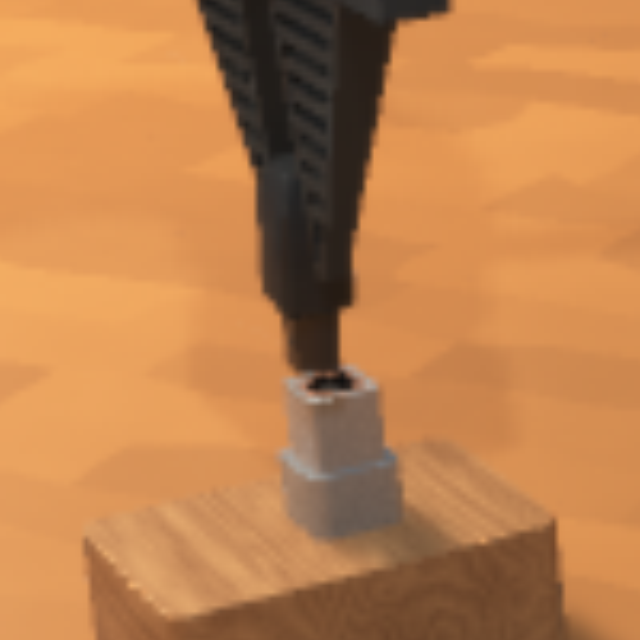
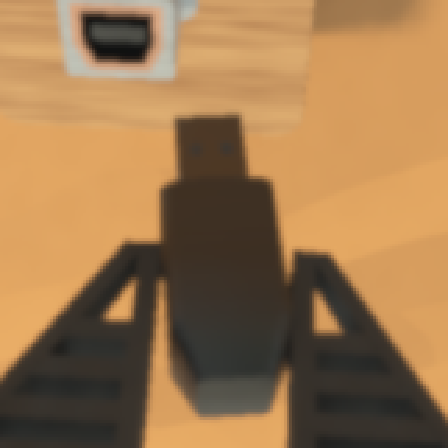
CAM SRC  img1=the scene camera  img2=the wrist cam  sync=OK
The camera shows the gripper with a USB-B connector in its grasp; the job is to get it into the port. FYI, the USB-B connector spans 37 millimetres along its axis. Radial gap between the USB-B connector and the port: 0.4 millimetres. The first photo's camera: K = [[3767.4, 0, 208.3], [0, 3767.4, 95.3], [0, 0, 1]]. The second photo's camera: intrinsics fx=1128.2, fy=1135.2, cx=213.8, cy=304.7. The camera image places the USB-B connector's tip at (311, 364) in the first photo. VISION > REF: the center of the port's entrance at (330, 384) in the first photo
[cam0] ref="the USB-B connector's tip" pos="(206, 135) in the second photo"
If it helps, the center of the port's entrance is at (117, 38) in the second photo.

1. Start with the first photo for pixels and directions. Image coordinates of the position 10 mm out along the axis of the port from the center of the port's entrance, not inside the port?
(324, 328)
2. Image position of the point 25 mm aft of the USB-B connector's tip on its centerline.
(304, 227)
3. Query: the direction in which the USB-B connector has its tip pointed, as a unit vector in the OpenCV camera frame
[0.06, 0.92, 0.39]
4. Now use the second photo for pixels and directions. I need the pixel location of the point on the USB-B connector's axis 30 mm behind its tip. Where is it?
(229, 343)
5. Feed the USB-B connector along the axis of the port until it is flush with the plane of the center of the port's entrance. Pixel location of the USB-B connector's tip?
(210, 85)
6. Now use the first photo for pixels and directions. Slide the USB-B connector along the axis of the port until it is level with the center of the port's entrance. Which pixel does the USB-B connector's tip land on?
(317, 412)
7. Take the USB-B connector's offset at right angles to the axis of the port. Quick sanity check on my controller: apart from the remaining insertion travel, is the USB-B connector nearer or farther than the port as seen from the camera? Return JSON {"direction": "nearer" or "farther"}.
{"direction": "nearer"}
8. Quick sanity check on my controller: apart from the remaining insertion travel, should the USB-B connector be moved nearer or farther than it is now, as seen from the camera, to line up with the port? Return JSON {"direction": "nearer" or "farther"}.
{"direction": "farther"}
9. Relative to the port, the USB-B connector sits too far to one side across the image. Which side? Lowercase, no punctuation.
left
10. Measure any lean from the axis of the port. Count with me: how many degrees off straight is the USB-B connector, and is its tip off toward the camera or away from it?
7.4 degrees, away from the camera.
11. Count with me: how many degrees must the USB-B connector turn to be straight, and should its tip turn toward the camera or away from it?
7.4 degrees, toward the camera.
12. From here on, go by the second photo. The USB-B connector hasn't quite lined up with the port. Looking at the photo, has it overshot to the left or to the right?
It has overshot to the right.
